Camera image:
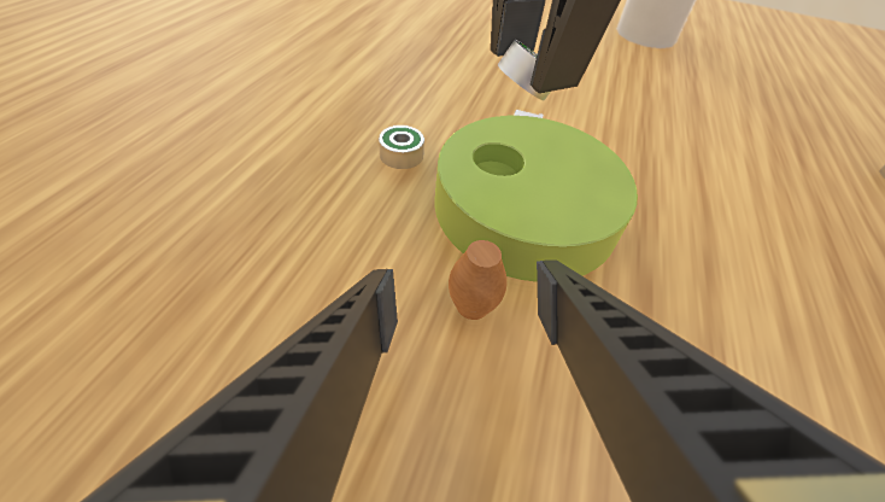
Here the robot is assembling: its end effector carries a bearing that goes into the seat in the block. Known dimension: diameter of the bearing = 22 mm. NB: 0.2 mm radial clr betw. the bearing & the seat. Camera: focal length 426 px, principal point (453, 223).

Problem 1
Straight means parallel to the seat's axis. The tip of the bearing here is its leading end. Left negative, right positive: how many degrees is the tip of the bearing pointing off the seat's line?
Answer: -25.4°
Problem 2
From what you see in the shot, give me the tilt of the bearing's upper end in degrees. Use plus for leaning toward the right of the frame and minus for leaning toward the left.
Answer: 25.4°
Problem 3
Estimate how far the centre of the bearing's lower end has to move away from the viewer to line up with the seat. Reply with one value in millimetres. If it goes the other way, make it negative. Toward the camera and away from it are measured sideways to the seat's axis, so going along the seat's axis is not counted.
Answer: -1
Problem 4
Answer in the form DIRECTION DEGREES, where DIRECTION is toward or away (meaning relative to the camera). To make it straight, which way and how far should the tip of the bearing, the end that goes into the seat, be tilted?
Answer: away 19.1
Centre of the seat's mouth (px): (498, 158)
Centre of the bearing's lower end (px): (521, 82)
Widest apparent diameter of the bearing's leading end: 59 px
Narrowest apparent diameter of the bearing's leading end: 7 px
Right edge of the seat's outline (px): (524, 163)
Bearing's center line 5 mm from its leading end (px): (529, 70)
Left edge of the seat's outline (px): (473, 153)
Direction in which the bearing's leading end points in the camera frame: [-0.56, 0.70, 0.44]
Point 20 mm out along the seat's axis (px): (507, 118)
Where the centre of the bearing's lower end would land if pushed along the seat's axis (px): (504, 158)
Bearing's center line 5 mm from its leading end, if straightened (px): (524, 69)
